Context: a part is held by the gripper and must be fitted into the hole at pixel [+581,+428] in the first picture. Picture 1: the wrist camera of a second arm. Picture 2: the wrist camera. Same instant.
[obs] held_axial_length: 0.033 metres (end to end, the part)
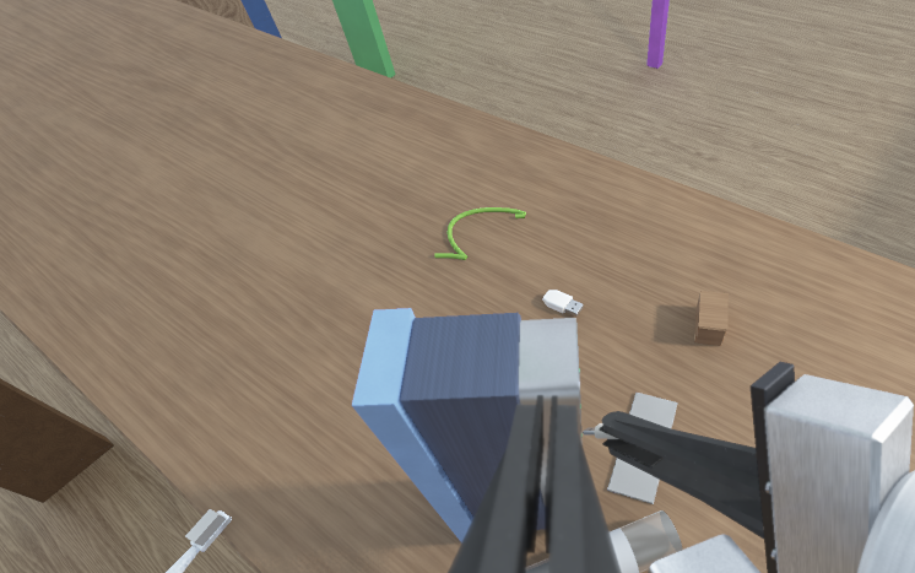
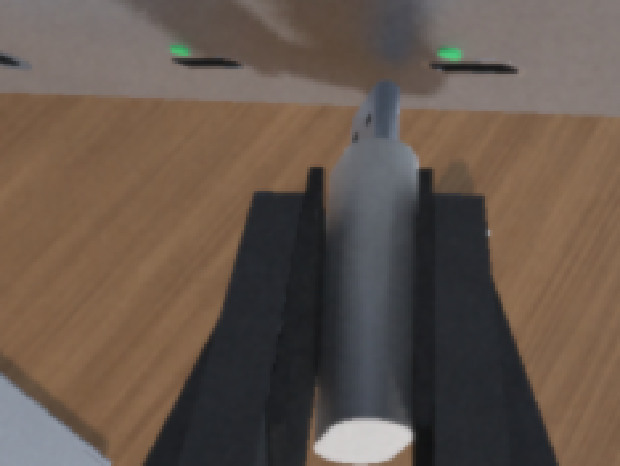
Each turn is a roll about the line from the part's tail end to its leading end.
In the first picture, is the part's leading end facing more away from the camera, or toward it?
away
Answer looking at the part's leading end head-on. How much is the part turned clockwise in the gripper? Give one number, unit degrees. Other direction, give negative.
-21.9
